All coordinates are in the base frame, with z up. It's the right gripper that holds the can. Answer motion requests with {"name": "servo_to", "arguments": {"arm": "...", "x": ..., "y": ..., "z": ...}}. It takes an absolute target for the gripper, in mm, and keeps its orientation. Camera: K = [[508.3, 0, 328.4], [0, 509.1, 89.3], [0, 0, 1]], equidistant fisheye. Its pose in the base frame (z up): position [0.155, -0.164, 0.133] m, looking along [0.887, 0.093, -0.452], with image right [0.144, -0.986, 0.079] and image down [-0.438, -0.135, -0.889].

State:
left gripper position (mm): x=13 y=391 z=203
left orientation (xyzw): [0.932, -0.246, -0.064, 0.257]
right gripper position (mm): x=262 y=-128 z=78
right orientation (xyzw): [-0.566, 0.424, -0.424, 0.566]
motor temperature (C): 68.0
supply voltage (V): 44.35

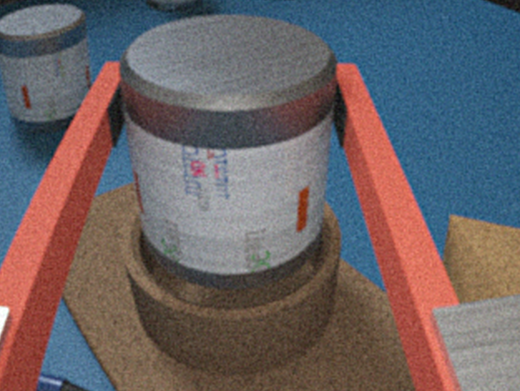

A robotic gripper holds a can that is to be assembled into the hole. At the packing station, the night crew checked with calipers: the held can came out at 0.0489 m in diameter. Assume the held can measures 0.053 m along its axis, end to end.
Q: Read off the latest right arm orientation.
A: [-0.566, 0.424, -0.424, 0.566]
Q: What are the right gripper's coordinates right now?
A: x=262 y=-128 z=78
